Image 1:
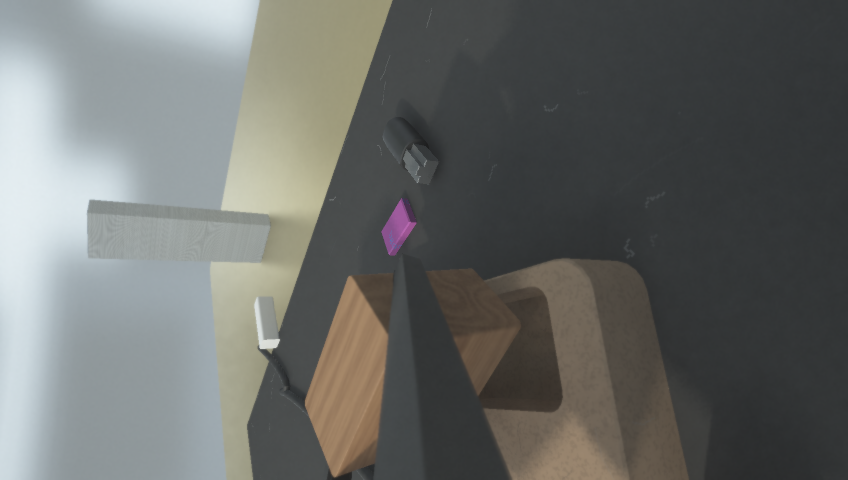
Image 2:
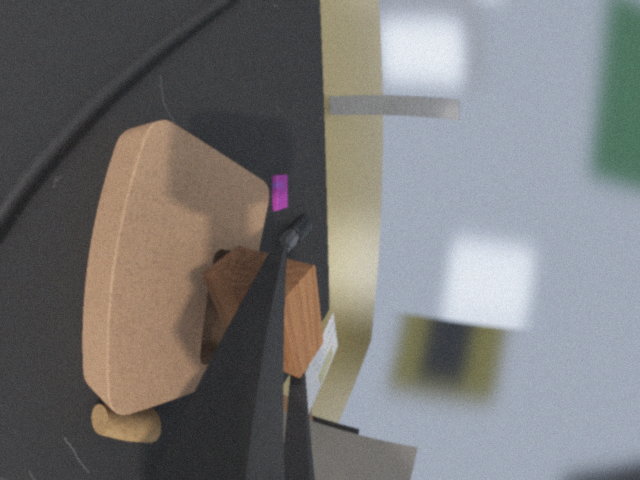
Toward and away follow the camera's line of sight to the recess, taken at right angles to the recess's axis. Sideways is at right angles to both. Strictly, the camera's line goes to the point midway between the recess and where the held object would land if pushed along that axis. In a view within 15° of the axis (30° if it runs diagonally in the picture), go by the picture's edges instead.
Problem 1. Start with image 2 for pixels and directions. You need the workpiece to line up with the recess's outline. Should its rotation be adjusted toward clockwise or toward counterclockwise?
It should be adjusted toward clockwise.

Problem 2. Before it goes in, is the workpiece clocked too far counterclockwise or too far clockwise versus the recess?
counterclockwise

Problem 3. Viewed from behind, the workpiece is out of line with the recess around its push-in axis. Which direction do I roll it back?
Clockwise

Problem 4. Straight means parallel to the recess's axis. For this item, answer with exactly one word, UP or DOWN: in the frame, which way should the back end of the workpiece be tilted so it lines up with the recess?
UP

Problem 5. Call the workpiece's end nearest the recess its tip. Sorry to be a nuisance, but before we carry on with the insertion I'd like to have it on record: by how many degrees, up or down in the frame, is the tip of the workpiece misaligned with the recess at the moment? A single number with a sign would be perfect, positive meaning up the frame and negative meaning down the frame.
+5°

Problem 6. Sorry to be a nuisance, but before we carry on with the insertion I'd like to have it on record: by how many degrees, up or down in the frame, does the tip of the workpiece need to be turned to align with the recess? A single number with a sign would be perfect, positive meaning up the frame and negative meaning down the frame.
-5°

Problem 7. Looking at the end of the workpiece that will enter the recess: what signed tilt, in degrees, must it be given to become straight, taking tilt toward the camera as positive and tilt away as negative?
4°

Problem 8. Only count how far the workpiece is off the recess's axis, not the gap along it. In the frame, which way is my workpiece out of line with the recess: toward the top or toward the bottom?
top
